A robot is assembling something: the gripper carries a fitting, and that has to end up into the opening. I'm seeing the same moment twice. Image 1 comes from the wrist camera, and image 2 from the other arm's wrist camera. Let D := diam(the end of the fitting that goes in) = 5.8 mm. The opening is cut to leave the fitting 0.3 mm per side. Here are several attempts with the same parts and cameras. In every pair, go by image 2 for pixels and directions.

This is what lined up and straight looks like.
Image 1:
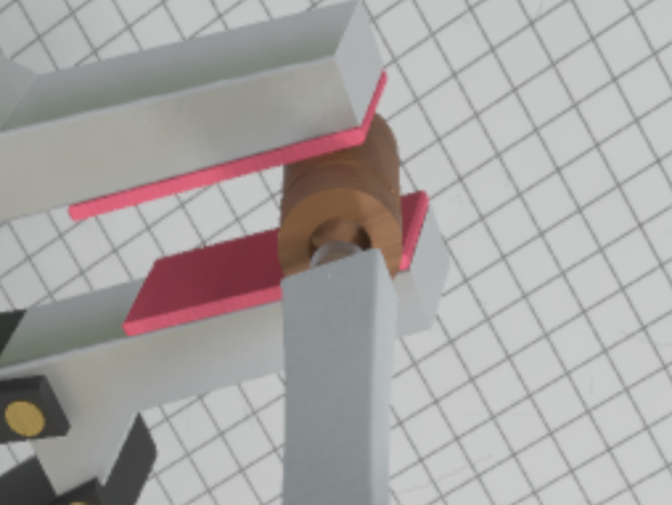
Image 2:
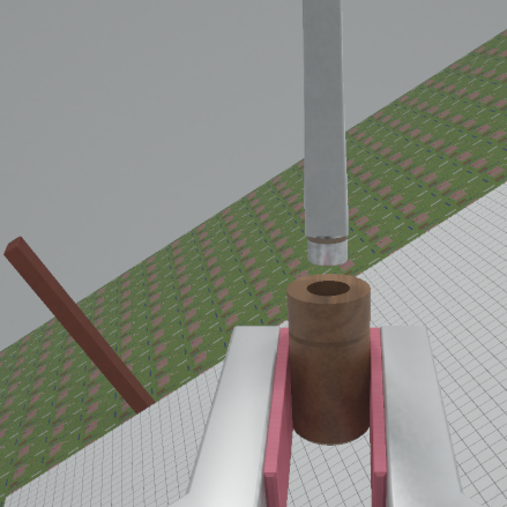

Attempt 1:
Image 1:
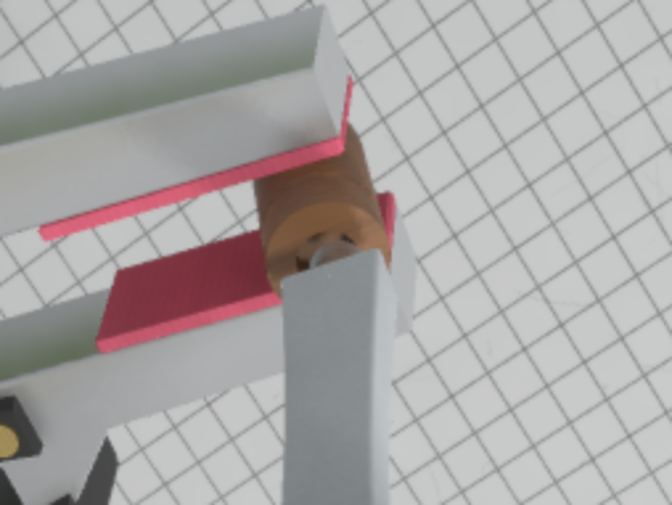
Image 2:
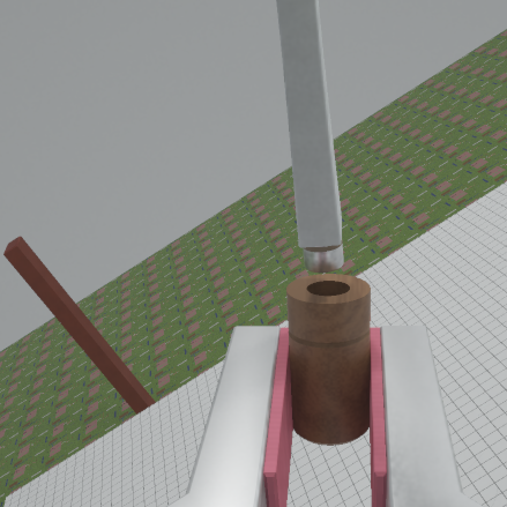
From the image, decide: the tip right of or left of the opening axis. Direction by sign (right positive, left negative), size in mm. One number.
-0.5

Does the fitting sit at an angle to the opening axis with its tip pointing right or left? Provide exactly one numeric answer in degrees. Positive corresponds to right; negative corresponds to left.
4

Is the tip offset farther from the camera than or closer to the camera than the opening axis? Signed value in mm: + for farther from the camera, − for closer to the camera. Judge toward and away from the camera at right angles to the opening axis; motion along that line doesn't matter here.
1.1

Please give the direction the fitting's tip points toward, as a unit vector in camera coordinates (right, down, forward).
[0.07, 0.82, 0.57]

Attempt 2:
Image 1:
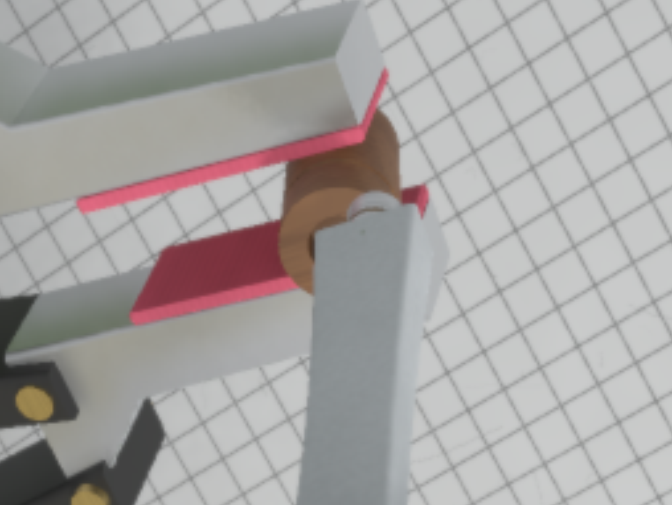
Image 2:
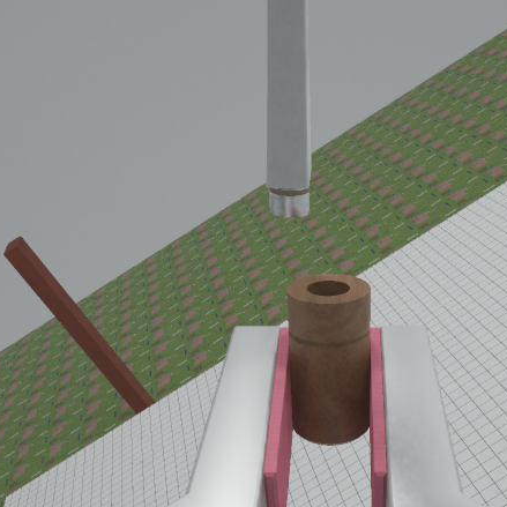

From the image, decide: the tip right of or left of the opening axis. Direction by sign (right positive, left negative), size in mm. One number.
-5.4

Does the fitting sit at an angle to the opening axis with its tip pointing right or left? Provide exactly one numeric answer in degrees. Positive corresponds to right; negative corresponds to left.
-2

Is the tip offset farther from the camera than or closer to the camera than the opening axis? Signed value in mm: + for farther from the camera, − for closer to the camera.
6.4

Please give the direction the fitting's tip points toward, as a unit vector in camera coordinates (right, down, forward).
[-0.04, 0.85, 0.53]
